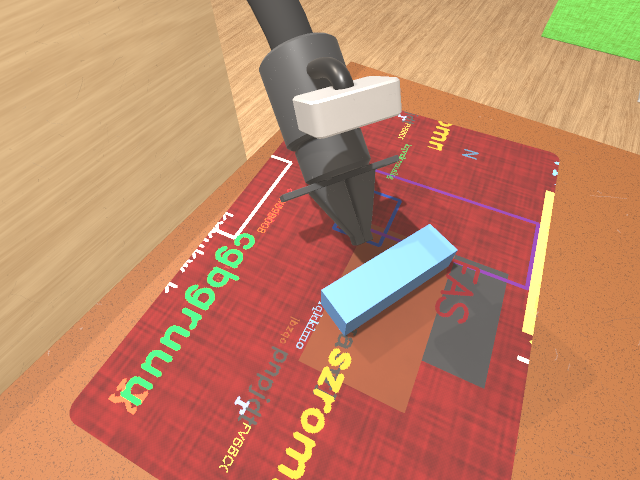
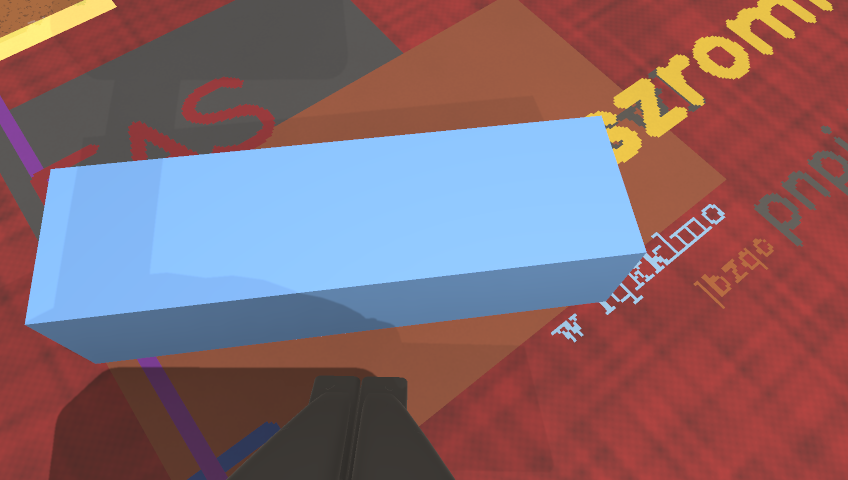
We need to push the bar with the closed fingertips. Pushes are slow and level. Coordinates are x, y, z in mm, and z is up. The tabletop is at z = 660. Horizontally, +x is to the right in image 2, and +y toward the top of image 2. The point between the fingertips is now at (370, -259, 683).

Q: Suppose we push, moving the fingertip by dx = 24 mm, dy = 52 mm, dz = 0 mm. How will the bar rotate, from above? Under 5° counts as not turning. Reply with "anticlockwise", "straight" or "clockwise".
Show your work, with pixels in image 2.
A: The push goes from (361, 403) to (472, 178).
In image 2, it goes mostly up.
The center of mass is at (348, 240). Projected to the push's height, it's at (344, 224).
The push's line passes right of the center of mass.
Pushing up, right of the center of mass, turns it counterclockwise.
Answer: anticlockwise
